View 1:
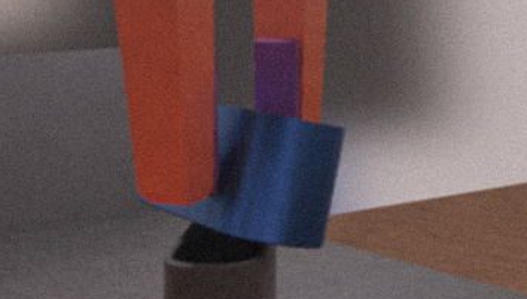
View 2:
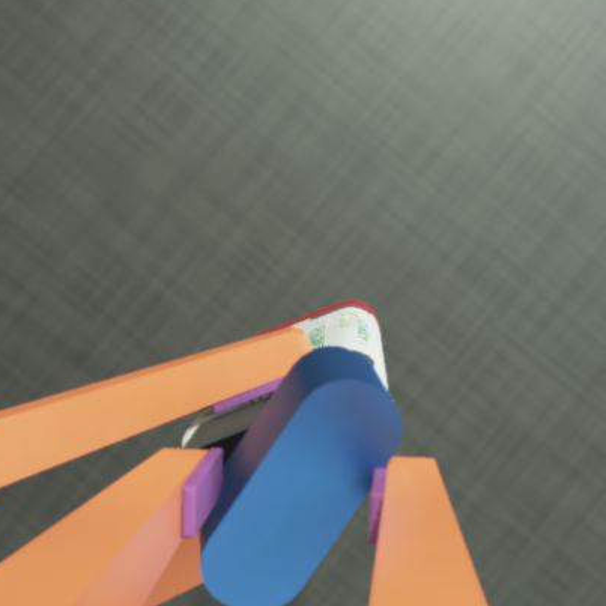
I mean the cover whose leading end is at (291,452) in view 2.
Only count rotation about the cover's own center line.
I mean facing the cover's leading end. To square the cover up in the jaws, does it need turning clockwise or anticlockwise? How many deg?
33° clockwise
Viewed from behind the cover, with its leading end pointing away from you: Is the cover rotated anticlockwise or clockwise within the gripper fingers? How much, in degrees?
33° clockwise
